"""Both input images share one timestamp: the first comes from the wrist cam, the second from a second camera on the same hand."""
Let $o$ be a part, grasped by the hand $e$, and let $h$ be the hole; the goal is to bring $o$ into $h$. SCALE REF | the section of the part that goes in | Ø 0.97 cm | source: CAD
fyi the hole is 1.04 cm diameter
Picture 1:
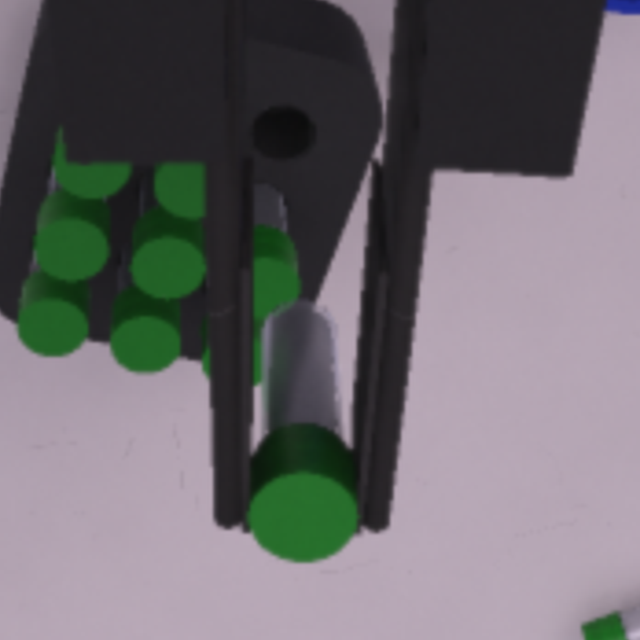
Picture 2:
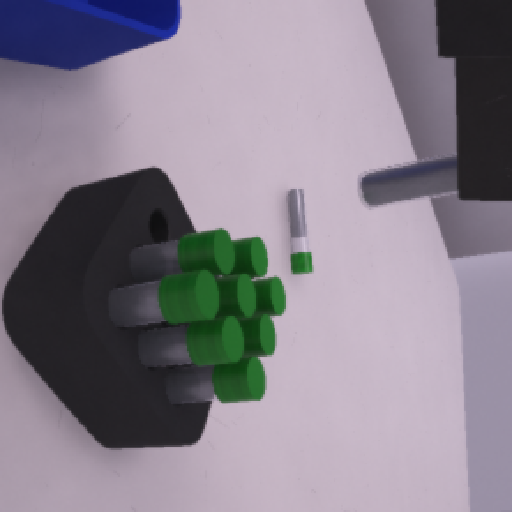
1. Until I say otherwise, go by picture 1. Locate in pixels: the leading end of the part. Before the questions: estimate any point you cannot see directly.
(300, 329)

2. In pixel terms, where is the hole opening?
(282, 135)

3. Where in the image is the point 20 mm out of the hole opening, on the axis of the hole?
(289, 191)

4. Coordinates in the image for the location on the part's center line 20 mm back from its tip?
(301, 402)

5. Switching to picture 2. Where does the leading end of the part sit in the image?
(364, 191)

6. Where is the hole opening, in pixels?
(160, 228)

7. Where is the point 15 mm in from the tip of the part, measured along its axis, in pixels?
(420, 179)

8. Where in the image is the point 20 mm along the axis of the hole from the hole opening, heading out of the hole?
(222, 216)

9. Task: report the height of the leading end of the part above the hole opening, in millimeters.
60.8

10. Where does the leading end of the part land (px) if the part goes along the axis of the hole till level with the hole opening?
(157, 228)

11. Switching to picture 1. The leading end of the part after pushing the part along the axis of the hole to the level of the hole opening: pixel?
(275, 127)

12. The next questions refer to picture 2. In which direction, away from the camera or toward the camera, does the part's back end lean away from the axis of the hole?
Toward

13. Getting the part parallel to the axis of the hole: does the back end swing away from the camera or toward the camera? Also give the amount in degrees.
8 degrees away

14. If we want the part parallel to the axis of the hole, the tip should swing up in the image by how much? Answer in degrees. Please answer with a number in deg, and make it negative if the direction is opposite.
+3

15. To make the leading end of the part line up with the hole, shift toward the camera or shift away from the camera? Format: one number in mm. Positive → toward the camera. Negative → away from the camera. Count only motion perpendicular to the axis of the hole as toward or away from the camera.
-1.9
